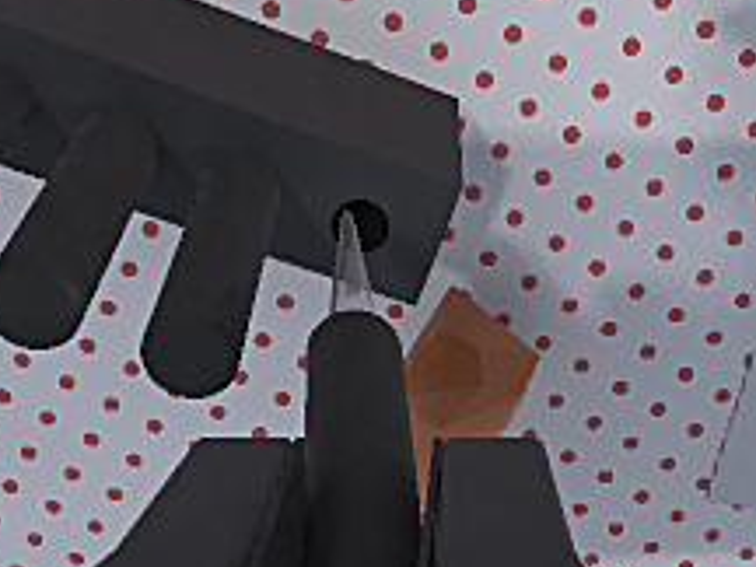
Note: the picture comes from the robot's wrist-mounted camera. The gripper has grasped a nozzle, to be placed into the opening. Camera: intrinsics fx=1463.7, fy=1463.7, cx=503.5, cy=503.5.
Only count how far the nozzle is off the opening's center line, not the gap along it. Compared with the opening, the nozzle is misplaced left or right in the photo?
Left
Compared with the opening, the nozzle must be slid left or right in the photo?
Right
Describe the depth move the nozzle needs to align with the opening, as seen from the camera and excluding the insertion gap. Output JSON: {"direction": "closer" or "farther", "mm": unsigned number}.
{"direction": "farther", "mm": 4.8}
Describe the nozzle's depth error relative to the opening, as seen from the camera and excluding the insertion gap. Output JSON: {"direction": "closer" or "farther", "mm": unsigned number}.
{"direction": "closer", "mm": 4.8}
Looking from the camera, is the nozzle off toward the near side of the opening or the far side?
Near side
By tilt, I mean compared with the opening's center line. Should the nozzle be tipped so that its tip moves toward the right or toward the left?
Its tip should move toward the right.
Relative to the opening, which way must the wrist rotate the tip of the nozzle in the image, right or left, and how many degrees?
Right, 4 degrees
